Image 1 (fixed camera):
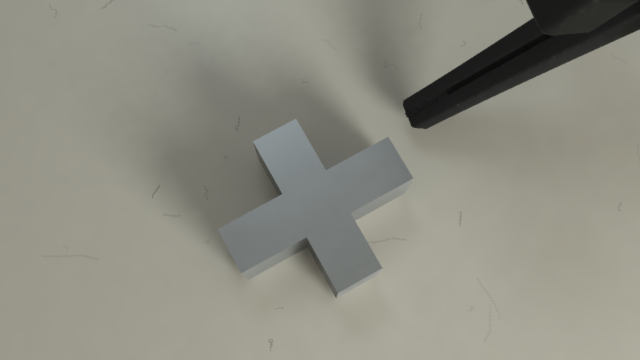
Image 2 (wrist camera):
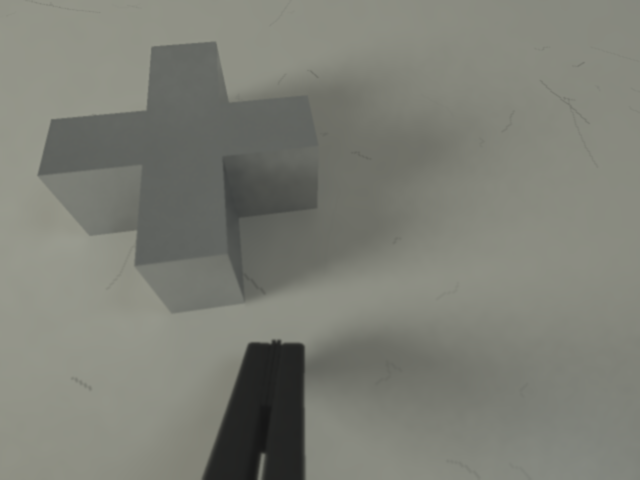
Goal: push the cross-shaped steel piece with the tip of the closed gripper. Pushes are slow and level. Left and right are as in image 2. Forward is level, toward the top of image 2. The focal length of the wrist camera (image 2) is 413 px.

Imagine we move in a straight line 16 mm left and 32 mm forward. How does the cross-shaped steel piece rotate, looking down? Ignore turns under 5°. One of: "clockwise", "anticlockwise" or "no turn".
no turn
